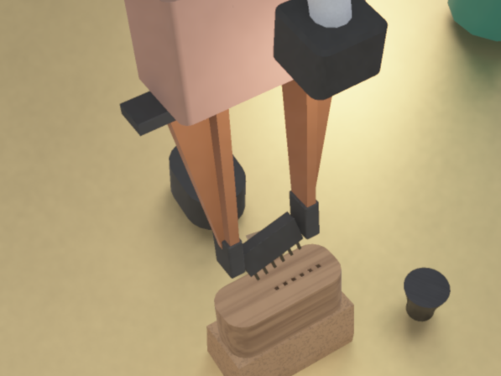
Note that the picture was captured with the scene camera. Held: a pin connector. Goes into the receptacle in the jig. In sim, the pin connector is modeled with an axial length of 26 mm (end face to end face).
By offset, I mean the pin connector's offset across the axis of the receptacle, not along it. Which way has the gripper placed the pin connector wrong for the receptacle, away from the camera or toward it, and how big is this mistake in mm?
Toward the camera, 7.9 mm.
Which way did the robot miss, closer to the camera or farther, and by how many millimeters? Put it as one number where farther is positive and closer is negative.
-7.9 mm
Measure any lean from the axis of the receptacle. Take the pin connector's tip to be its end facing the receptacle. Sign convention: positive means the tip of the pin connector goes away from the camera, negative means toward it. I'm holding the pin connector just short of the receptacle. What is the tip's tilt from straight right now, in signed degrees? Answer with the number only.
7
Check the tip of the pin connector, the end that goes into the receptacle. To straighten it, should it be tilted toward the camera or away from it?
Toward the camera
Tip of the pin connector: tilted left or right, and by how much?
Right by 13°
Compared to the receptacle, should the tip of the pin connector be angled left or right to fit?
Left.
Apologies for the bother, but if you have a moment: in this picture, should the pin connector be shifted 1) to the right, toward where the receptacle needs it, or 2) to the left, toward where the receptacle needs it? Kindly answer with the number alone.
1
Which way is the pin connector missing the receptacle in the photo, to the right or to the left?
It's missing it to the left.
